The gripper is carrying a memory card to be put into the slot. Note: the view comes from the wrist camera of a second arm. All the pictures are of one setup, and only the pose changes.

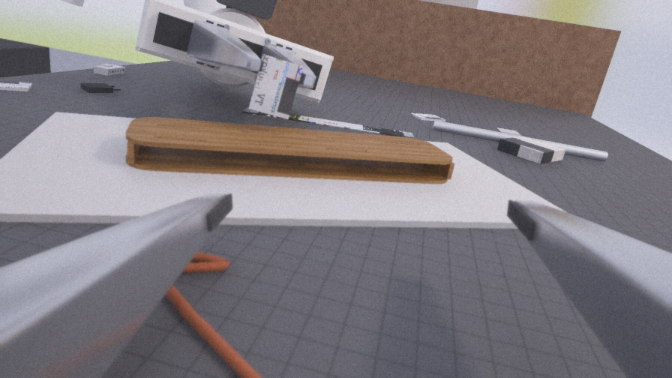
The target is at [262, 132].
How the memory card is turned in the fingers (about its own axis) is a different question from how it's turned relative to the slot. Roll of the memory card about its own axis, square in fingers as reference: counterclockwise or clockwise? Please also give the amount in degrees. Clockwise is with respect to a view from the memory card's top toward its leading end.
clockwise, 3.9°

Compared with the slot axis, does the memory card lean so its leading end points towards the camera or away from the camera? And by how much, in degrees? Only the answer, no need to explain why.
towards, 4.7°
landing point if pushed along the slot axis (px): [266, 132]
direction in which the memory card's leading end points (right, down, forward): [-0.30, 0.92, 0.24]

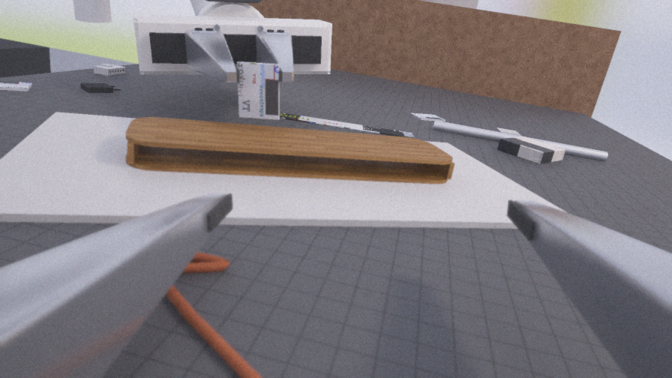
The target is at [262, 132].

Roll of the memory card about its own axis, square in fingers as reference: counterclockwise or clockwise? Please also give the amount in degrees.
clockwise, 22.1°

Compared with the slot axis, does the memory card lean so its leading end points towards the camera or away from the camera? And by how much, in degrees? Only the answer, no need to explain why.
away, 2.0°
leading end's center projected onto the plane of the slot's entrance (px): [258, 131]
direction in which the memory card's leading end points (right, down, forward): [-0.04, 0.92, 0.39]

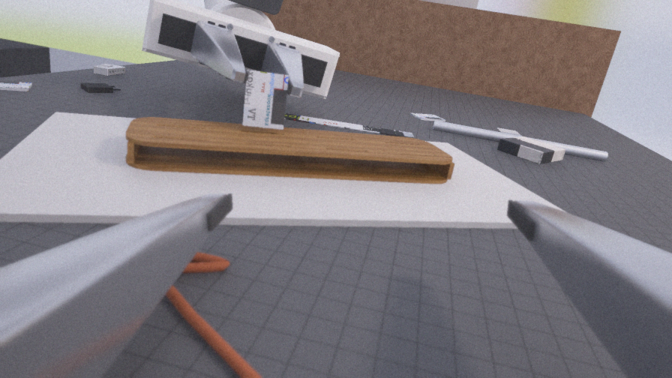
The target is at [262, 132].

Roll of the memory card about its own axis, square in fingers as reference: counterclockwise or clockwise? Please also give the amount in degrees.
clockwise, 2.3°

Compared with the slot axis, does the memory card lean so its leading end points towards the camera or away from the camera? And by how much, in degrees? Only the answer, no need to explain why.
towards, 9.7°
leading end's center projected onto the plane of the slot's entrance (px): [262, 132]
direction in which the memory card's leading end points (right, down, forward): [-0.12, 0.97, 0.19]

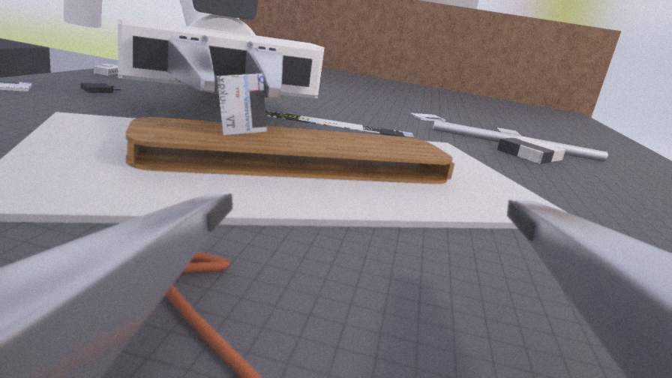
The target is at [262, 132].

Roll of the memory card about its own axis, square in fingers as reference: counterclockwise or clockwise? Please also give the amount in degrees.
clockwise, 0.1°

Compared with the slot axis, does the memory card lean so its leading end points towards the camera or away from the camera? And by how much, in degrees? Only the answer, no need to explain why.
away, 0.7°
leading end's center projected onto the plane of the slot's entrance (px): [244, 137]
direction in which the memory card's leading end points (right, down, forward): [0.01, 0.92, 0.38]

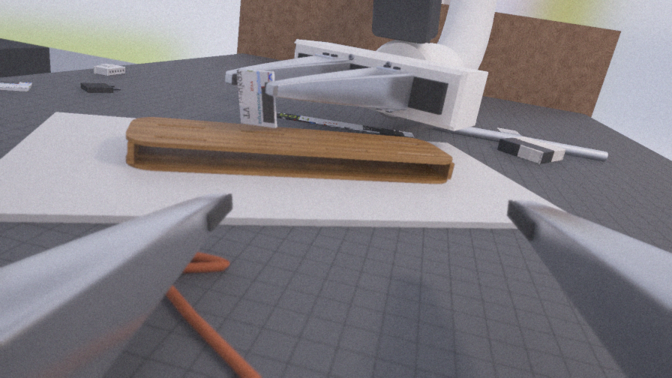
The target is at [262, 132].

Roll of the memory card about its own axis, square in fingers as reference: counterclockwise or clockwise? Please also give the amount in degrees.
counterclockwise, 10.9°

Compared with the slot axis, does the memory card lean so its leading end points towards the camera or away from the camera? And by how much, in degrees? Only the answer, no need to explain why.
away, 1.9°
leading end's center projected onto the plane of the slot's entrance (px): [258, 132]
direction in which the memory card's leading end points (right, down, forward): [0.00, 0.92, 0.40]

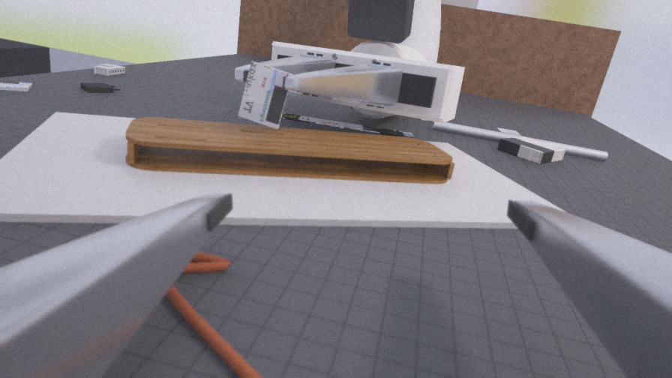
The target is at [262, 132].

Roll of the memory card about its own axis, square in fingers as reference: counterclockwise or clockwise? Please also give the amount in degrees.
counterclockwise, 17.0°

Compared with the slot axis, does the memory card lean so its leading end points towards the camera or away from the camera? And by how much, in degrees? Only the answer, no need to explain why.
0.0°
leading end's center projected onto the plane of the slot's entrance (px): [256, 135]
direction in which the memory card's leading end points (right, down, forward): [-0.30, 0.90, 0.31]

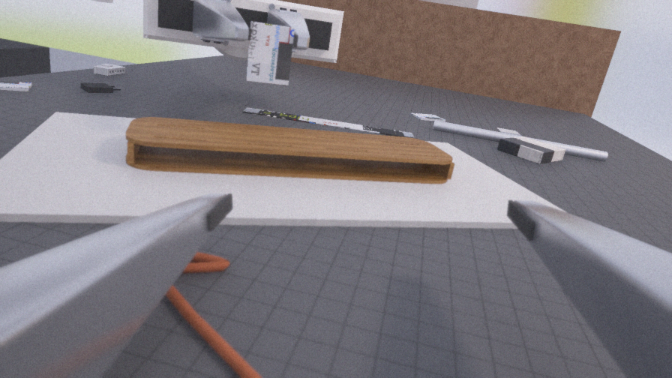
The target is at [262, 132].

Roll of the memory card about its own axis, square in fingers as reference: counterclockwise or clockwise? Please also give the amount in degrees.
0.0°

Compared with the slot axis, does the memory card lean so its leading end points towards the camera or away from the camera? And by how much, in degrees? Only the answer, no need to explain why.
0.0°
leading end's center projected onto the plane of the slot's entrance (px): [262, 132]
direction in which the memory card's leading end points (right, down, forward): [-0.15, 0.93, 0.34]

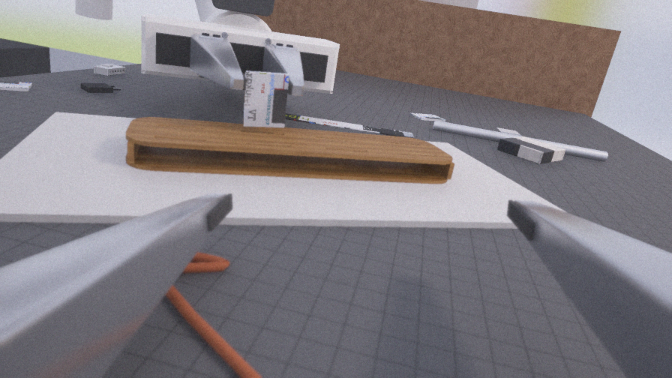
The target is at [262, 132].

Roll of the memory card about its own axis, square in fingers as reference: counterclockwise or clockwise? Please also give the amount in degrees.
counterclockwise, 0.1°

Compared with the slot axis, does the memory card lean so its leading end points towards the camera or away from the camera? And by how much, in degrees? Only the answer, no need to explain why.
away, 6.5°
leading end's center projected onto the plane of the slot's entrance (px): [263, 133]
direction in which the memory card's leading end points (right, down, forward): [-0.14, 0.88, 0.45]
